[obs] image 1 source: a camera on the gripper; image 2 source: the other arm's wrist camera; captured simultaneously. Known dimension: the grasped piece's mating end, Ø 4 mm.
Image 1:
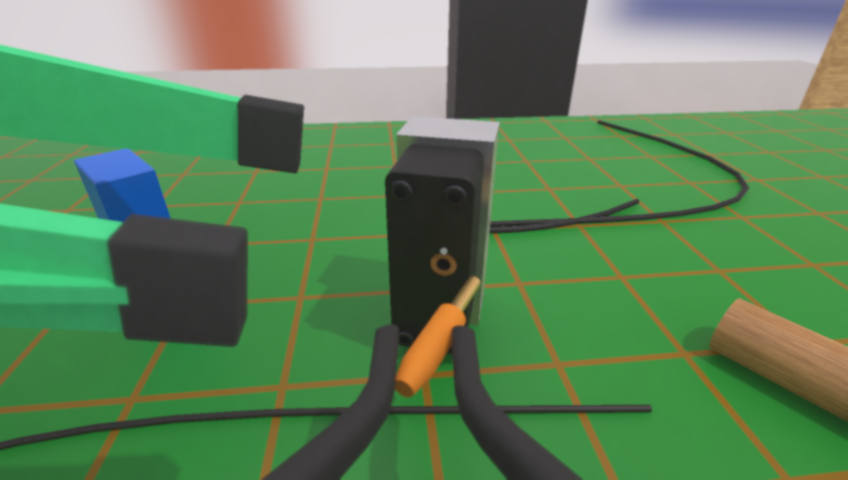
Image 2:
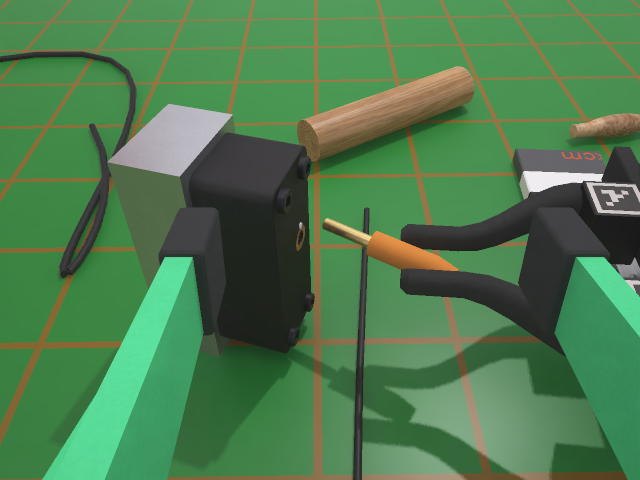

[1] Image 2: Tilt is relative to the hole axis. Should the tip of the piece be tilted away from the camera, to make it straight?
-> No
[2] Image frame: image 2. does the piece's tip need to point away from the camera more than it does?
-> no
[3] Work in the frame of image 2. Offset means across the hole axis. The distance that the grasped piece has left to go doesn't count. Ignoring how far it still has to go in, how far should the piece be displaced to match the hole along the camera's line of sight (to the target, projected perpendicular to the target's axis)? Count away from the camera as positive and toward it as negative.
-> -8.8 mm
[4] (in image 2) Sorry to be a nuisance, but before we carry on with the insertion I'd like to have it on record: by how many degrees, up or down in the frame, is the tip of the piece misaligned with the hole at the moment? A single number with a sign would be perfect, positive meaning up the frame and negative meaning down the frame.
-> +10°
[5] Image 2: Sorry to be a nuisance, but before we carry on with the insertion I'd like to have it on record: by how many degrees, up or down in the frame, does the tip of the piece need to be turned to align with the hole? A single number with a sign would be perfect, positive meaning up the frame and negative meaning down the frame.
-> -10°
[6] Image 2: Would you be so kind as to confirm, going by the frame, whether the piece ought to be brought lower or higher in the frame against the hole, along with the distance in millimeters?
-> Lower, 6.2 mm
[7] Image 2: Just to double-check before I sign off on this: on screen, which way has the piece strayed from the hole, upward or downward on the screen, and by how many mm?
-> Upward, 6.2 mm
